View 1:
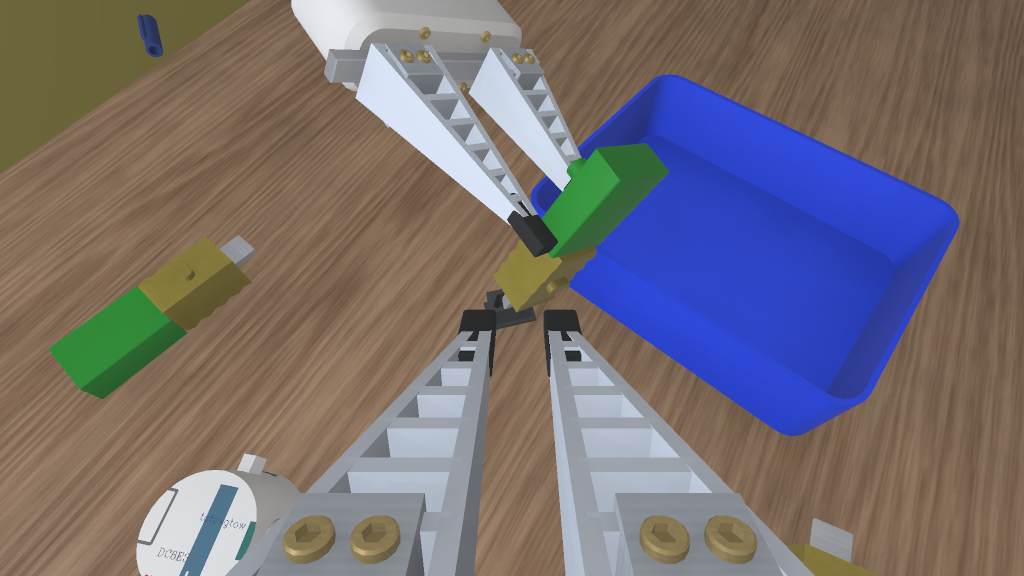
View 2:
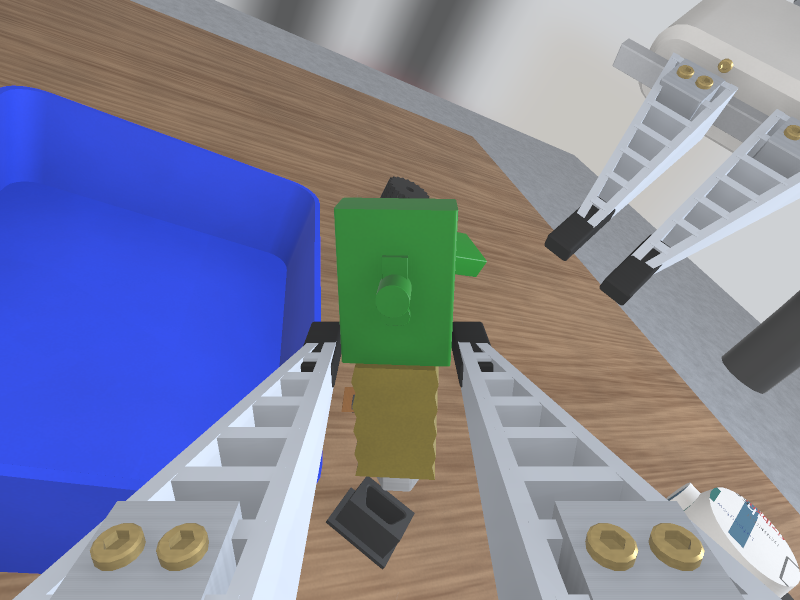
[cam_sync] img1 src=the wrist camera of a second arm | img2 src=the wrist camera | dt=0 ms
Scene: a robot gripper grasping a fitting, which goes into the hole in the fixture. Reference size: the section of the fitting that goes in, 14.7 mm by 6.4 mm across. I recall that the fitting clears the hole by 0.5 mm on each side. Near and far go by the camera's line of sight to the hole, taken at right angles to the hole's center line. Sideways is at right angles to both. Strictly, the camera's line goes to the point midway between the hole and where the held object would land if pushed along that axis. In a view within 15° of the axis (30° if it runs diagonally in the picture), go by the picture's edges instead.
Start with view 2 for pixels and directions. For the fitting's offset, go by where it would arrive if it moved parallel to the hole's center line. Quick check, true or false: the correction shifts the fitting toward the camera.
True
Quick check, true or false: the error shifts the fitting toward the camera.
False
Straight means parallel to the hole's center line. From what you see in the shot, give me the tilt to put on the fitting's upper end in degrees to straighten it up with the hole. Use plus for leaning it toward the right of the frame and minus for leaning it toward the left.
29°
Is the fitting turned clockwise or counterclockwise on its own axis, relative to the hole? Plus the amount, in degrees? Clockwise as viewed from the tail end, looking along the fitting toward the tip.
counterclockwise, 20 degrees
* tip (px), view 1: (512, 300)
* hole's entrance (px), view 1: (508, 298)
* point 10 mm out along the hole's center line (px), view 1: (508, 287)
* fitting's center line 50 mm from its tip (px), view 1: (566, 237)
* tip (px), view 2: (397, 484)
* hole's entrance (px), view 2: (383, 506)
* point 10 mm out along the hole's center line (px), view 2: (396, 491)
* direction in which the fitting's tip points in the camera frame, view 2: [0.00, 0.92, 0.40]
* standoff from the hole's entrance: 6.6 mm
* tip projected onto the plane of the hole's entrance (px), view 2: (388, 494)
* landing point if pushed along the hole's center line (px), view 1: (512, 307)
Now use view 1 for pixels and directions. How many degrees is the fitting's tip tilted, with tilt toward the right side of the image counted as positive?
-29°
